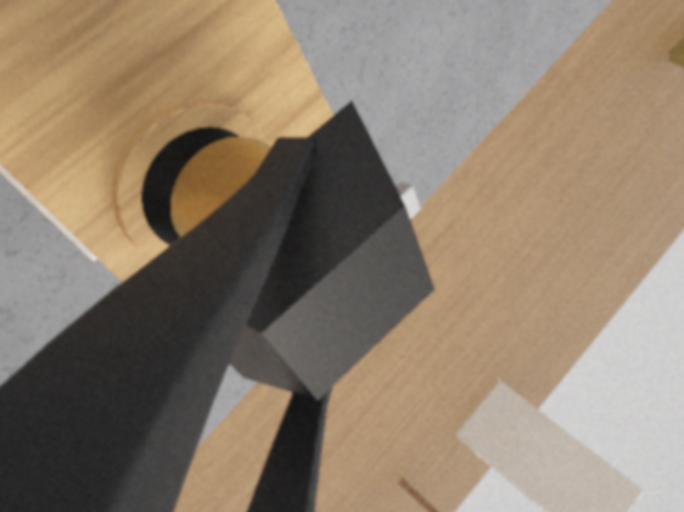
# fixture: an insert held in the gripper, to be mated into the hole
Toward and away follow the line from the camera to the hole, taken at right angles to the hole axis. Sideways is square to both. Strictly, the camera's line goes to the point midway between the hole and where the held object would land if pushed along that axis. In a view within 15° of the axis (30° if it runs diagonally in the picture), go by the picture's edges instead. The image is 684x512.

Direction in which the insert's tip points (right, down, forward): [-0.65, -0.52, 0.55]
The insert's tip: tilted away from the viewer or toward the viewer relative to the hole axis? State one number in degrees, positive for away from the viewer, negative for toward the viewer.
-7
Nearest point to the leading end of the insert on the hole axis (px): (230, 208)
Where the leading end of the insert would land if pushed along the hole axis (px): (201, 175)
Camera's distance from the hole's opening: 18.0 cm
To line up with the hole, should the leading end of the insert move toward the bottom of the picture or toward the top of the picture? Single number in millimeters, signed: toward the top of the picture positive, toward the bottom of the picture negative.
-2.7
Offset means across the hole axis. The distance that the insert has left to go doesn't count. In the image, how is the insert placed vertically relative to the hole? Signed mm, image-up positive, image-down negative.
+2.7 mm
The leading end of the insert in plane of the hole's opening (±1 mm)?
No
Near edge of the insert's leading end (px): (186, 165)
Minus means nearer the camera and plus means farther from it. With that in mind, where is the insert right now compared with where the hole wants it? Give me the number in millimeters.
-3.4 mm
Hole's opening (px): (205, 191)
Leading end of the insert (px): (227, 192)
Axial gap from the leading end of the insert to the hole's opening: 13.4 mm
